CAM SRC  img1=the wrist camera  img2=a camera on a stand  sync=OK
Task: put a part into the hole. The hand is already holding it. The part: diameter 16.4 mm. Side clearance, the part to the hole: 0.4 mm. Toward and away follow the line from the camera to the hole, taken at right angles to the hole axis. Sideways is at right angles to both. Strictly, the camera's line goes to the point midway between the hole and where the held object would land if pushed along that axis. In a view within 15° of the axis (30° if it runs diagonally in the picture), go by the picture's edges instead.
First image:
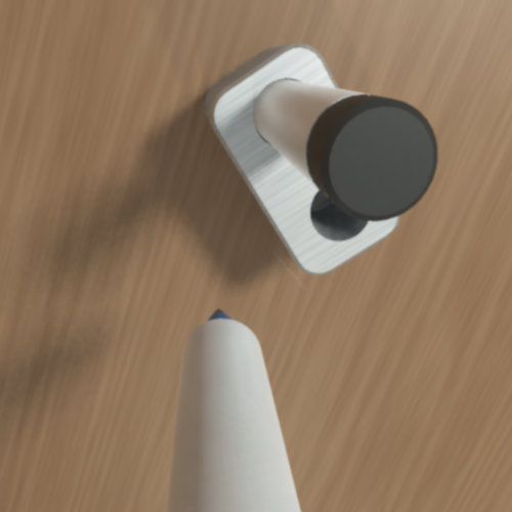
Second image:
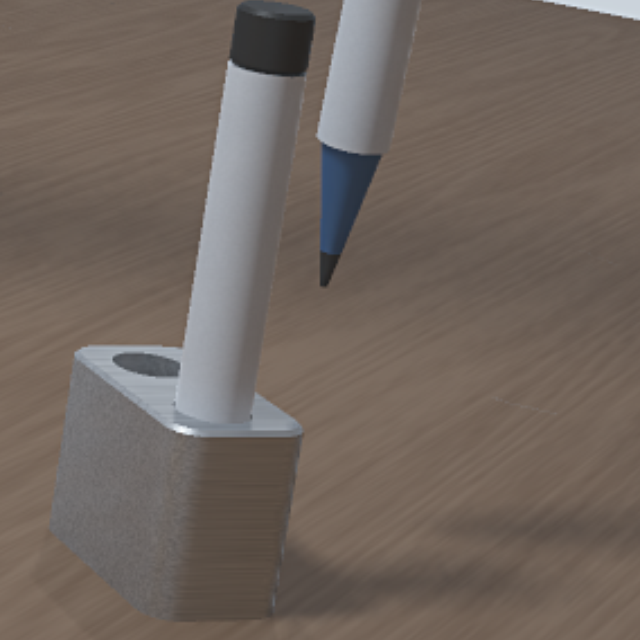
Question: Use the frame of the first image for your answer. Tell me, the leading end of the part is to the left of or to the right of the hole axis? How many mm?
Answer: left, 40.6 mm

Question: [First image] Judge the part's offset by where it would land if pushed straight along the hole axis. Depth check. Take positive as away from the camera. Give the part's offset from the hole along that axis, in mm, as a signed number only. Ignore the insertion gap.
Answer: +3.0

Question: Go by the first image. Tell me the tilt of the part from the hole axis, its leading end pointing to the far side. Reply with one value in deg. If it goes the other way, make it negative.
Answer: 5

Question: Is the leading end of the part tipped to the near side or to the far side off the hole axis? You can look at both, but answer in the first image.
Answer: far side
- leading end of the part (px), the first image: [218, 312]
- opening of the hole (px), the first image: [340, 210]
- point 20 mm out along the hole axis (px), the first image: [358, 227]
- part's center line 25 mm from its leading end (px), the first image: [220, 342]
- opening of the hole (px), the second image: [150, 364]
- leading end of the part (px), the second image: [323, 286]
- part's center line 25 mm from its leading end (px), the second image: [344, 183]
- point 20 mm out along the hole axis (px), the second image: [163, 279]
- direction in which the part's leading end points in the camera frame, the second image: [-0.12, 0.94, 0.31]
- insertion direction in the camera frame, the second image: [-0.11, 0.97, 0.22]
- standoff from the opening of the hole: 19.3 mm
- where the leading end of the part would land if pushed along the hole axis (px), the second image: [310, 366]
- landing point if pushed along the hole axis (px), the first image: [215, 288]

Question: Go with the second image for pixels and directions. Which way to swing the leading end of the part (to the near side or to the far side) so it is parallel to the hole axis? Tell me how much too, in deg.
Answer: near side, 5°

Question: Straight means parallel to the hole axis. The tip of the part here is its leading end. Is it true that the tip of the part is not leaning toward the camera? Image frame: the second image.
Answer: Yes
